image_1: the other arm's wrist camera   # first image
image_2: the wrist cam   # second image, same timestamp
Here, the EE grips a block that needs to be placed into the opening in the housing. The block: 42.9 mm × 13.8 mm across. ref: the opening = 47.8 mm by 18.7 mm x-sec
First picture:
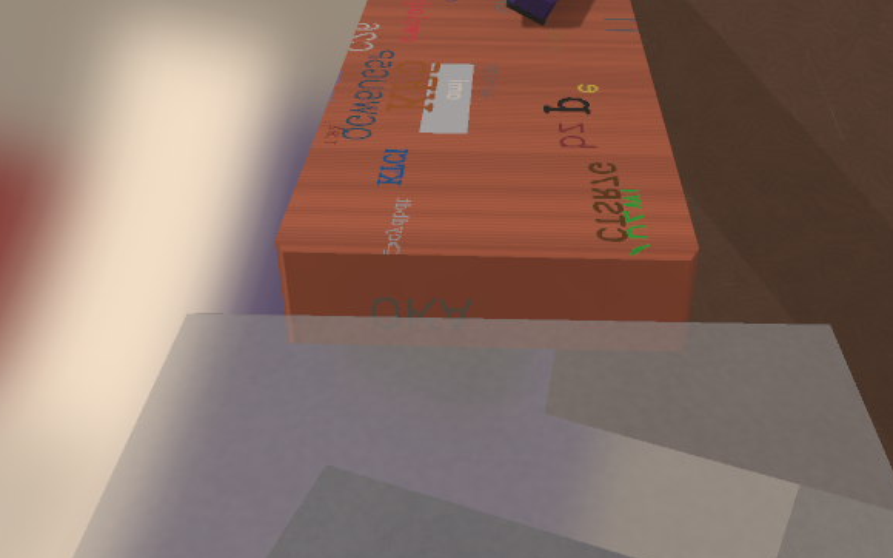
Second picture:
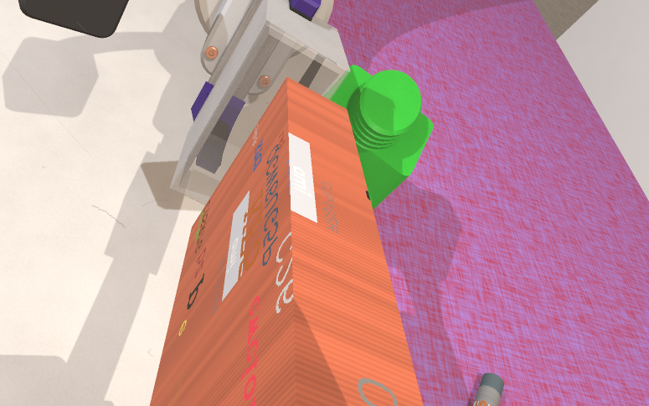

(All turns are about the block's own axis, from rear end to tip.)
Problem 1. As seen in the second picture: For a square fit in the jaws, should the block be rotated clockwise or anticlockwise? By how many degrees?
Anticlockwise, 28°
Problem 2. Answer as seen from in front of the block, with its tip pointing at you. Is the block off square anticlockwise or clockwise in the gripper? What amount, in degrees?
Anticlockwise, 28°
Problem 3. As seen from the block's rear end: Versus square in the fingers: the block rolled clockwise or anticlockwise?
Clockwise
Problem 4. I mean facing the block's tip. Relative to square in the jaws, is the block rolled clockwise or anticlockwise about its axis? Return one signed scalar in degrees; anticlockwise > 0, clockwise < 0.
28
